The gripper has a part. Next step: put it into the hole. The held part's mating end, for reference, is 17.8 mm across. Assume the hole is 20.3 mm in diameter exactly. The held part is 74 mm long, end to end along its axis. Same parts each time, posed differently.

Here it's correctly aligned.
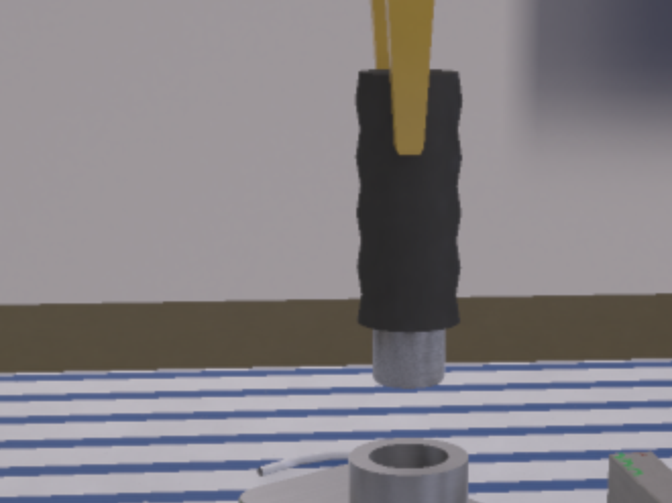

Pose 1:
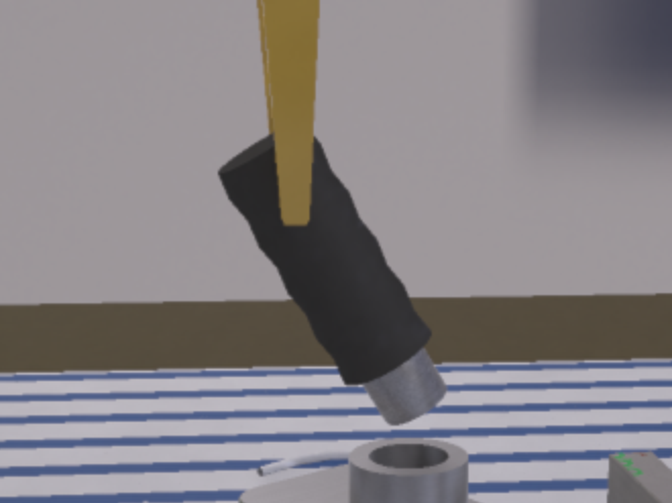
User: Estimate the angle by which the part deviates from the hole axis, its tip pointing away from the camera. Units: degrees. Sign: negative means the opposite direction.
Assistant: +5
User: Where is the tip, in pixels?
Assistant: (417, 405)
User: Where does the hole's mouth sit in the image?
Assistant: (408, 455)
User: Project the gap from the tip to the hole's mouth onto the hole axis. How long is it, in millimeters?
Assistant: 13.1 mm

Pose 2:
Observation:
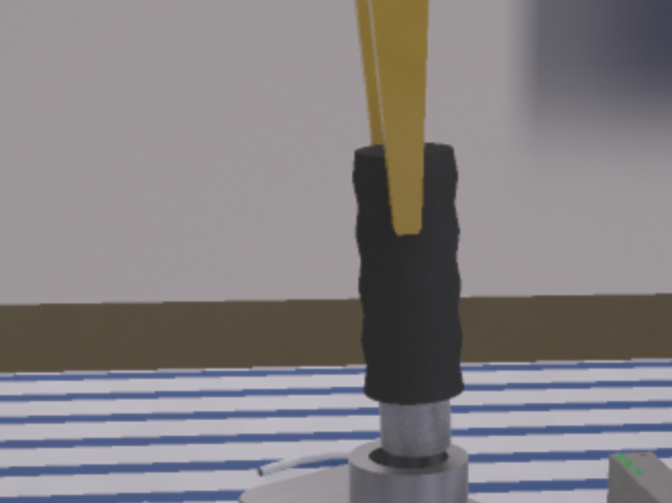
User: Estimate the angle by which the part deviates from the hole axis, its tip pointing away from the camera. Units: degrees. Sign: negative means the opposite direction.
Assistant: +1
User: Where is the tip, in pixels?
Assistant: (416, 446)
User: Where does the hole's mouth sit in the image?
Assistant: (408, 455)
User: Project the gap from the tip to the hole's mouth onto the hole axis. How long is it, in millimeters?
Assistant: 2.5 mm

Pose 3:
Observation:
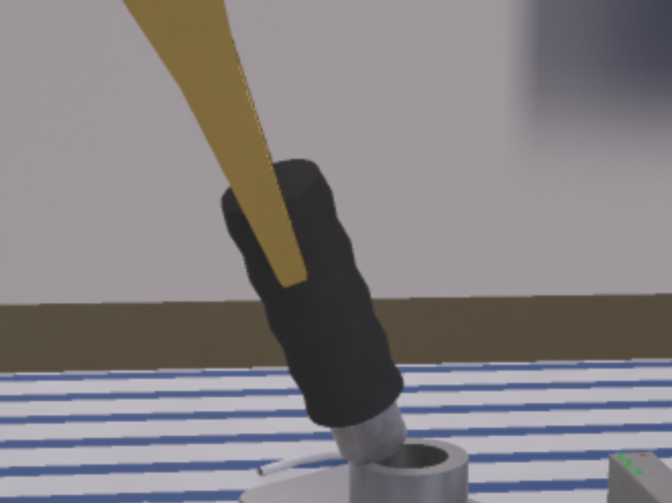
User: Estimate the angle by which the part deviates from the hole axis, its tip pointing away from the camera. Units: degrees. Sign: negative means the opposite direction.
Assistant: +18
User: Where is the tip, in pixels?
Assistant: (374, 442)
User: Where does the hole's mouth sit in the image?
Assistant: (408, 455)
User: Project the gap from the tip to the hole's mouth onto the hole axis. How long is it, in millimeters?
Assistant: 3.7 mm

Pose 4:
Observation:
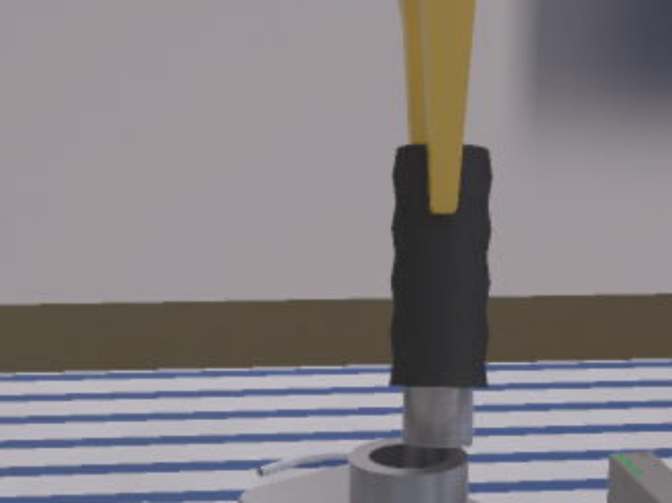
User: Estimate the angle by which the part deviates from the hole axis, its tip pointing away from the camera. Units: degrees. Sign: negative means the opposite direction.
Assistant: -15
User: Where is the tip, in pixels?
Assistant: (437, 445)
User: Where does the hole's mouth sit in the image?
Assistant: (408, 455)
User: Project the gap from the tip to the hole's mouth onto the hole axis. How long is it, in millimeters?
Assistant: 2.3 mm

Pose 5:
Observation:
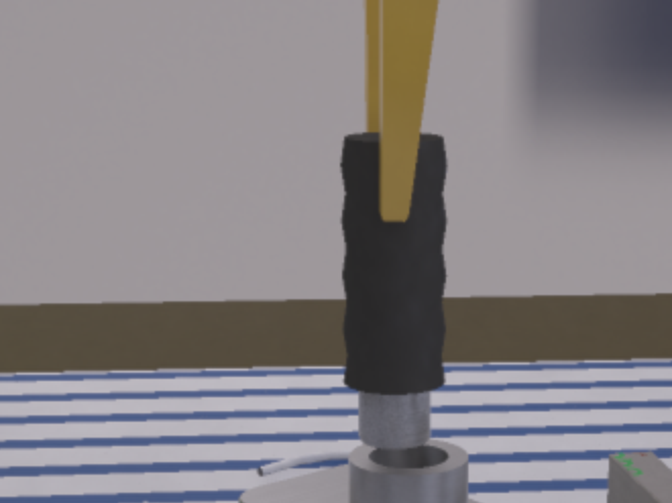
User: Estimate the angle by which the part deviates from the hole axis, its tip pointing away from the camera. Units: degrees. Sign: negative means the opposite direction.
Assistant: 0
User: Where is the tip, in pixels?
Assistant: (394, 438)
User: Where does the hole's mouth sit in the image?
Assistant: (408, 455)
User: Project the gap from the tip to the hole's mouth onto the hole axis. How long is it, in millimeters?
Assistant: 5.4 mm
